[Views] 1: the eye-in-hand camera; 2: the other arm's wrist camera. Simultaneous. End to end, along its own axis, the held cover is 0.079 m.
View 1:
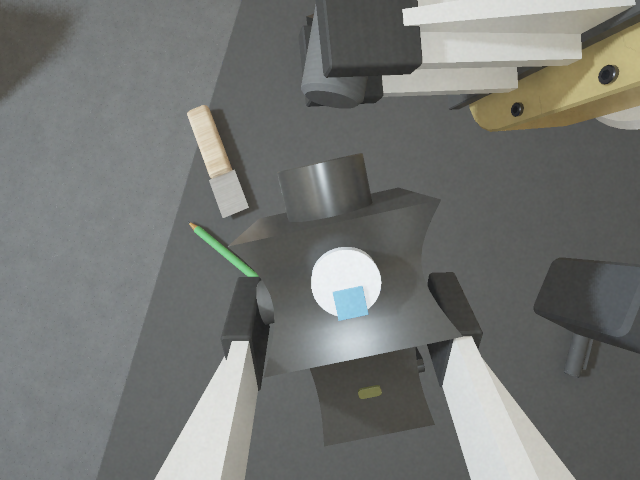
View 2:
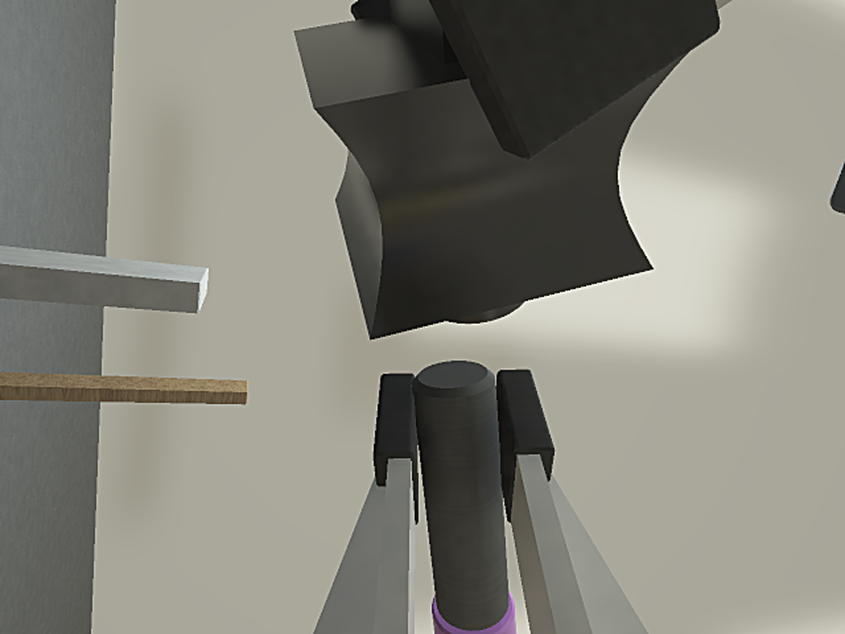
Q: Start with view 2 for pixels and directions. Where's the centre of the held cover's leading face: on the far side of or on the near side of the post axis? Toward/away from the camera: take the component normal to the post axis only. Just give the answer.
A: Far side

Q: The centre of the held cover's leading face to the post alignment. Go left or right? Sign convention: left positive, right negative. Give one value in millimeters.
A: 5.2

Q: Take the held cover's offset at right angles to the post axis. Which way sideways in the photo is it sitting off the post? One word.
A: right

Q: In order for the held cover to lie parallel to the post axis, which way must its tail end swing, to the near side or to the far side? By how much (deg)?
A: 24° to the far side
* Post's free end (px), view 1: (331, 100)
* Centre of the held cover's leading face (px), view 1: (319, 162)
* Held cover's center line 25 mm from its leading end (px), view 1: (339, 251)
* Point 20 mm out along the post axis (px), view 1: (317, 172)
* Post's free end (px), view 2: (452, 373)
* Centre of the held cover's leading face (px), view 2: (471, 286)
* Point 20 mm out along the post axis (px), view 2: (444, 279)
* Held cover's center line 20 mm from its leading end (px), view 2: (465, 195)
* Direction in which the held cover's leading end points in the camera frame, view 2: [0.11, 0.76, 0.64]
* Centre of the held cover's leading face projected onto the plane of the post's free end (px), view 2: (477, 369)
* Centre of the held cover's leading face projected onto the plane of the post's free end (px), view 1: (332, 94)
